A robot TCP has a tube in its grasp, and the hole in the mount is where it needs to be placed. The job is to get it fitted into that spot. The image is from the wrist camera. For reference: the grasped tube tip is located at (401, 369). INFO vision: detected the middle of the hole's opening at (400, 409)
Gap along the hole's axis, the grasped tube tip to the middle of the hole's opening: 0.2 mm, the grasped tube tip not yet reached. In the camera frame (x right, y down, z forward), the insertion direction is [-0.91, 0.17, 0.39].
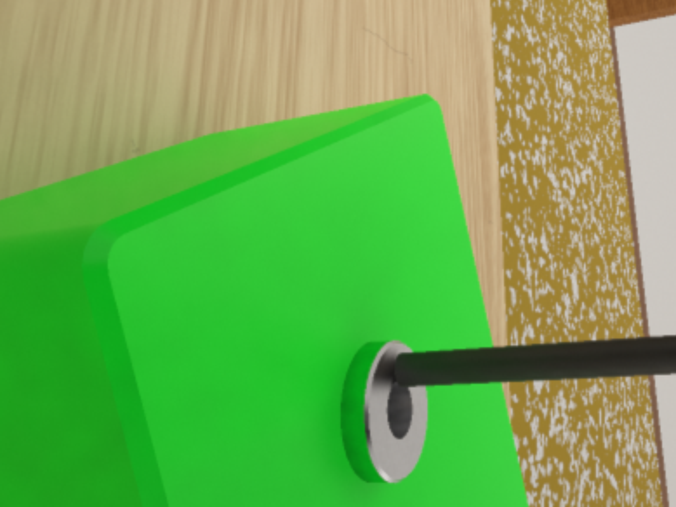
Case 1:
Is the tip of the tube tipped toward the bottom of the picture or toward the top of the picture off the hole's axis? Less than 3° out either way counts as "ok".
ok
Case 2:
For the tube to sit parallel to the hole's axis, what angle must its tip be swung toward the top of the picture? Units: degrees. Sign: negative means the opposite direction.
1.2
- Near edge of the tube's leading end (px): (394, 369)
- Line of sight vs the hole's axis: 62.5°
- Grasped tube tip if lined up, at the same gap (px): (401, 409)
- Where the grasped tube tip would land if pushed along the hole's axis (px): (400, 369)
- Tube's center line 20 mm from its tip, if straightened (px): (548, 365)
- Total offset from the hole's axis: 4.8 mm
